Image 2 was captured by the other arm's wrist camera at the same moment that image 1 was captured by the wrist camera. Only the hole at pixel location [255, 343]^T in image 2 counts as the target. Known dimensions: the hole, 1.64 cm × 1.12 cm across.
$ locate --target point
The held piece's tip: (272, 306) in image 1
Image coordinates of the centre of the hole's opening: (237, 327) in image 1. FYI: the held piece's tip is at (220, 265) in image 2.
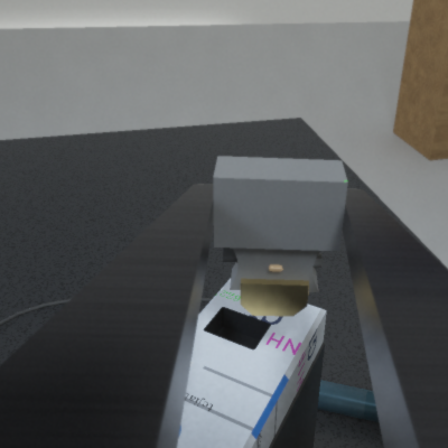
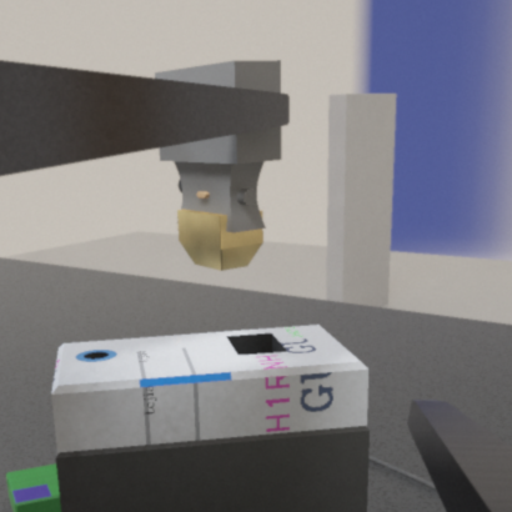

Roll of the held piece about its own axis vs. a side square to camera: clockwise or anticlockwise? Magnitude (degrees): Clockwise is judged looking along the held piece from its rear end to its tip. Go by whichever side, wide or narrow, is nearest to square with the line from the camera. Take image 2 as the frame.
34 deg anticlockwise
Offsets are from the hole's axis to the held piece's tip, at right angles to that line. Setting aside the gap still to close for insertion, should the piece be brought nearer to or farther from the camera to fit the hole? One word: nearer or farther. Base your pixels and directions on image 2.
farther
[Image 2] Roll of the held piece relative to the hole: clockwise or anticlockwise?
Anticlockwise
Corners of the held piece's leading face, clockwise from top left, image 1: (253, 296), (292, 298), (293, 316), (252, 315)
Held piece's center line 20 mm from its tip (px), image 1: (276, 237)
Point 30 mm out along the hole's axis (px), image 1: (238, 239)
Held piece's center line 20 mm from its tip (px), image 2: (217, 162)
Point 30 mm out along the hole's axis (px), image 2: (253, 211)
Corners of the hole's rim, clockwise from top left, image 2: (225, 336), (271, 332), (288, 351), (238, 355)
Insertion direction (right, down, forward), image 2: [0.04, 0.95, 0.30]
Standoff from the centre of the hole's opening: 21 mm
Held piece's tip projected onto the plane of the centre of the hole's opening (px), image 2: (223, 366)
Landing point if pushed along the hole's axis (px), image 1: (269, 370)
